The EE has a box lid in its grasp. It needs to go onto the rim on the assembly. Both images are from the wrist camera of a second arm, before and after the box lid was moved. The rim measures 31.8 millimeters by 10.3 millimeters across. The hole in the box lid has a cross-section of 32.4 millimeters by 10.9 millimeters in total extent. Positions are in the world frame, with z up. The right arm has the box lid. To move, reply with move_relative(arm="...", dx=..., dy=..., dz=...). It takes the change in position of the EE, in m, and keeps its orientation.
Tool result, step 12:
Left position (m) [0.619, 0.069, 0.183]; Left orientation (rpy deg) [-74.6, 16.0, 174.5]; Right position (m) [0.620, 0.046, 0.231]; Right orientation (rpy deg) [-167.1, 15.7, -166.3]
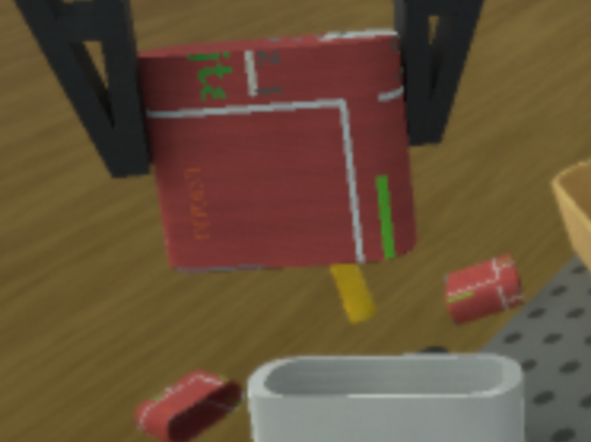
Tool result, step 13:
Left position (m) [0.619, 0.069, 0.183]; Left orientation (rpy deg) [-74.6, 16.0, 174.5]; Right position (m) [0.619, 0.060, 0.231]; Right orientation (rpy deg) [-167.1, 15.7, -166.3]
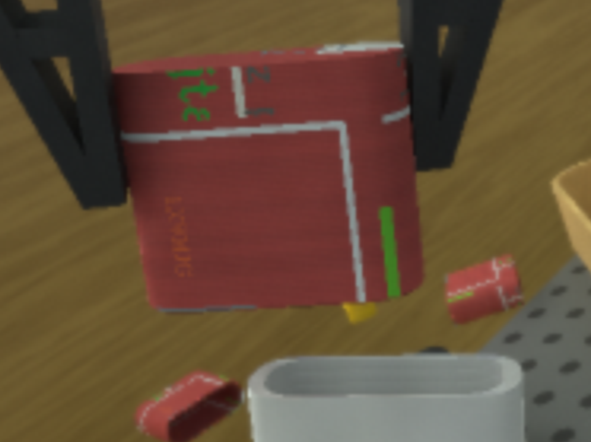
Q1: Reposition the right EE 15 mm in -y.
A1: move_relative(arm="right", dx=0.000, dy=-0.015, dz=0.000)
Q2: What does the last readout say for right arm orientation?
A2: [-167.1, 15.7, -166.3]
